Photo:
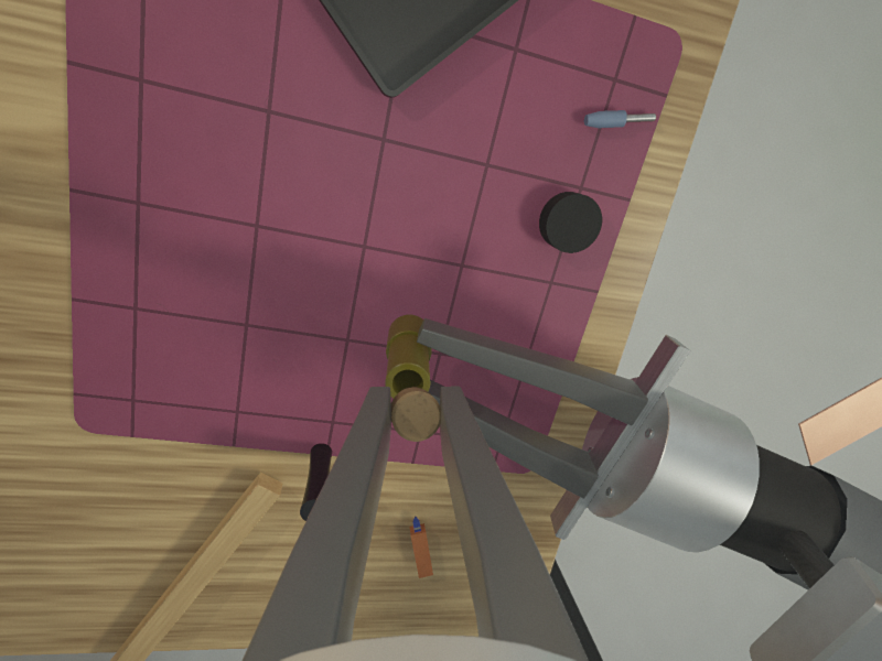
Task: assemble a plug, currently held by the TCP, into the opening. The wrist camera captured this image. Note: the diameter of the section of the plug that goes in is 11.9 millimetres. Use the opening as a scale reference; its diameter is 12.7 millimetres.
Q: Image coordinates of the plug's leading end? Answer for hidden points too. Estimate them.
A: [407, 401]

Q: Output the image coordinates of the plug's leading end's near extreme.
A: [407, 390]

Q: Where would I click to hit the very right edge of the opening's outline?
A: [423, 384]

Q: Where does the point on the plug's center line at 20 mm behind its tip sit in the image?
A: [412, 410]

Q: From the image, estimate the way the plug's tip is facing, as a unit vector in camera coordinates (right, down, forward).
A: [-0.17, -0.01, 0.99]

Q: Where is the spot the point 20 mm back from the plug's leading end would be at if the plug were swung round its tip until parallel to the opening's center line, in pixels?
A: [406, 429]

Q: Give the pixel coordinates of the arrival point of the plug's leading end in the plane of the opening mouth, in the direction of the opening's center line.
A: [407, 390]

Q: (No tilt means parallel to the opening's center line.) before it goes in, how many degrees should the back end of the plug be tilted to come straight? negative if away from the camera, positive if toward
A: -20.2°

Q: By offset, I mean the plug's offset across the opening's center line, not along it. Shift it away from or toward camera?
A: Toward

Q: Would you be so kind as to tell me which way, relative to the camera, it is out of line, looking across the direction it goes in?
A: Away from the camera

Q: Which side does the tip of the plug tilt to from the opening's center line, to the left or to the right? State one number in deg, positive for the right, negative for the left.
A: -6.1

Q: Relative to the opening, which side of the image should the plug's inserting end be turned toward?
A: Right
